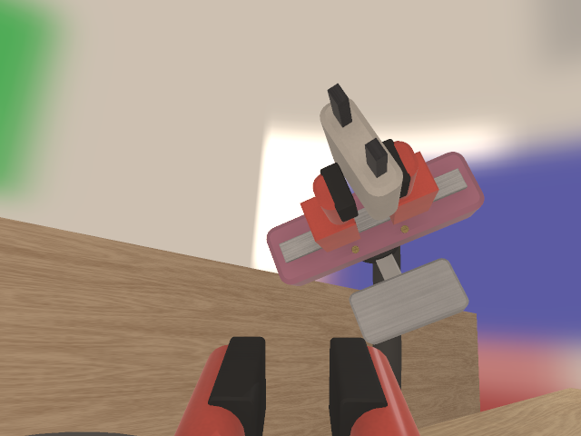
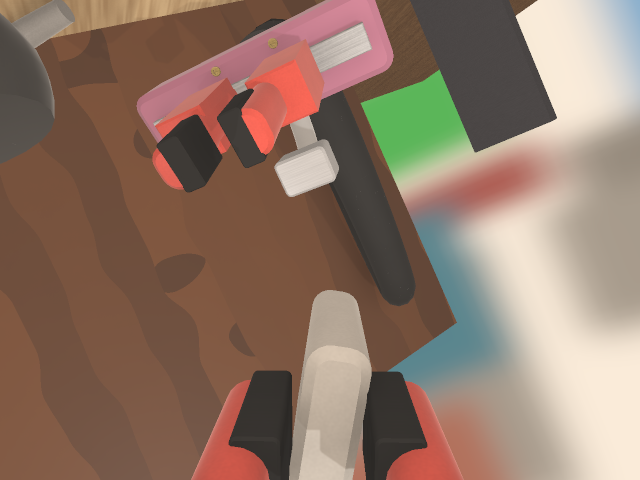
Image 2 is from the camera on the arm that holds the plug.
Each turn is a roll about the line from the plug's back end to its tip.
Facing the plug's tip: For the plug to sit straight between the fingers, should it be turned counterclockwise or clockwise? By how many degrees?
9 deg clockwise
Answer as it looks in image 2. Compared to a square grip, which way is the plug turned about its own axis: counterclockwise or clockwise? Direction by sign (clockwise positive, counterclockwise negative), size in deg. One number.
+9
